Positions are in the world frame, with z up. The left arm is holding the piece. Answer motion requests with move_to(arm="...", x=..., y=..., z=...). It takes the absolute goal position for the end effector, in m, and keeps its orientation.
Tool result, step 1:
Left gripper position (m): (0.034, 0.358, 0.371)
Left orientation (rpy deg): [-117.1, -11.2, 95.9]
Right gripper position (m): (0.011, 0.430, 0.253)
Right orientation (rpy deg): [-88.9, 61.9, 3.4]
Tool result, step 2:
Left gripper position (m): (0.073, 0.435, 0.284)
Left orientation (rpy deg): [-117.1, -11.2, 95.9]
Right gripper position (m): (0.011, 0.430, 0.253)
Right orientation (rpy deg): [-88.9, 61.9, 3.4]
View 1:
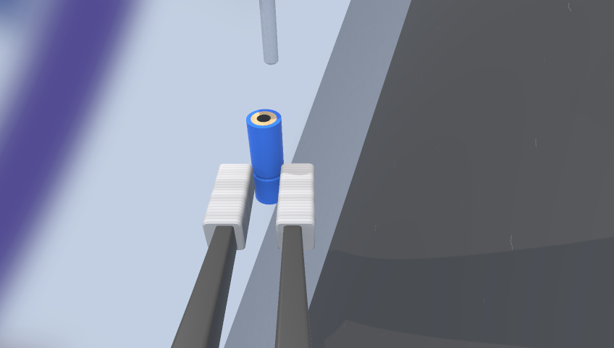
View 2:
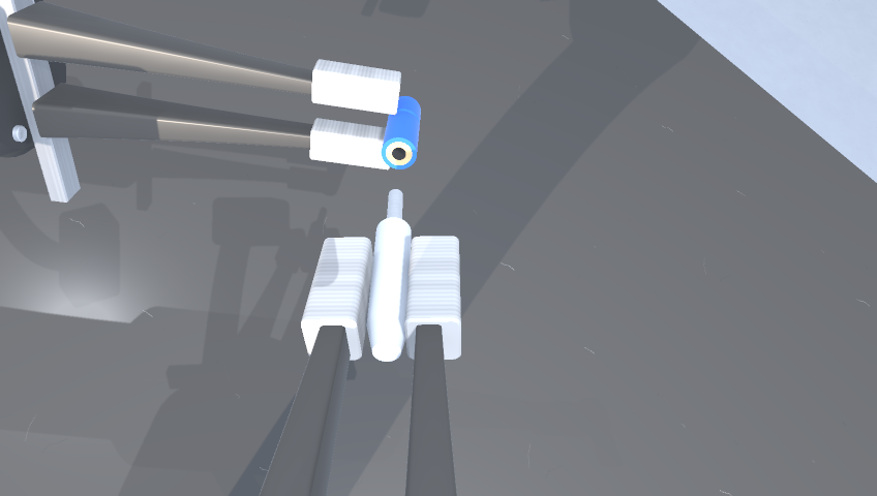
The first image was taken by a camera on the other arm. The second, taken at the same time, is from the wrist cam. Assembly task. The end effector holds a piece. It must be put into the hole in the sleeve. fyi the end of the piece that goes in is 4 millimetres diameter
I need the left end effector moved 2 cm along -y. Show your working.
Now at (0.073, 0.435, 0.284)
Move by (0.000, -0.020, 0.000)
x: 0.073 + 0.000 = 0.073
y: 0.435 - 0.020 = 0.415
z: 0.284 + 0.000 = 0.284
Final answer: move_to(arm="left", x=0.073, y=0.415, z=0.284)
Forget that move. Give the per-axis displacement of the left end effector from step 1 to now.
(0.039, 0.077, -0.087)
